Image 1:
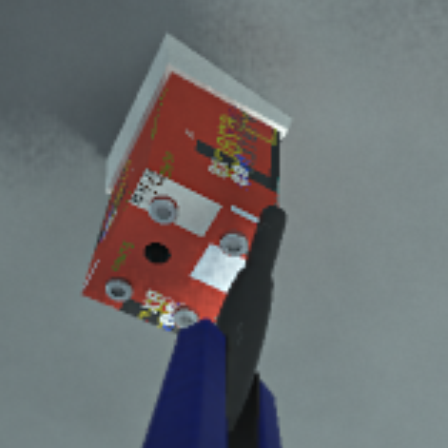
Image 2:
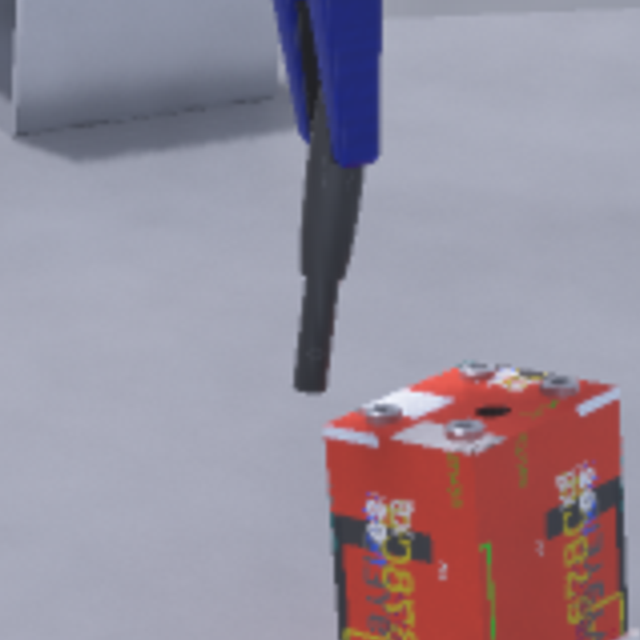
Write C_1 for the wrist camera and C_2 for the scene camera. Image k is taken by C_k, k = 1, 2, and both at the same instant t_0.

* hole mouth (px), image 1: x=157, y=253
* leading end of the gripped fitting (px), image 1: x=274, y=216
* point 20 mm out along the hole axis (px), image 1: x=141, y=328
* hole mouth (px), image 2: x=492, y=411
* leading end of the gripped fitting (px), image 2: x=309, y=389
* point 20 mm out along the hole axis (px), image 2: x=485, y=265
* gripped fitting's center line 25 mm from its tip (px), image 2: x=331, y=199
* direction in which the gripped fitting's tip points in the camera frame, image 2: [-0.09, 0.95, 0.30]
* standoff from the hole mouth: 7.9 mm
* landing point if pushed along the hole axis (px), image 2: x=313, y=447
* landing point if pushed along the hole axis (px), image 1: x=275, y=188

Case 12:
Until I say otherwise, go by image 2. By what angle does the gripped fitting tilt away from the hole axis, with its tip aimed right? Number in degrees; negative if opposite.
-10.3

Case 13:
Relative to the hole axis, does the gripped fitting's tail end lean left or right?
right

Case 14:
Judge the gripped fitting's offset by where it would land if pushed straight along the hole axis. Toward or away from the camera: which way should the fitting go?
Away from the camera

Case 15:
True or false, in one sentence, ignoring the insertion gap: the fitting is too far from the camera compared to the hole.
False, it is not too far from the camera.

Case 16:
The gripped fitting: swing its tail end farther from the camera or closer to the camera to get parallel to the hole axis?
closer

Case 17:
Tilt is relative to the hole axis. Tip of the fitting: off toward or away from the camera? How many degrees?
Toward, 3.2°

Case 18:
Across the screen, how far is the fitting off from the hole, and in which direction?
23.3 mm to the left

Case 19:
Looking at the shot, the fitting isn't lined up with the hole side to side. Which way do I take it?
Right
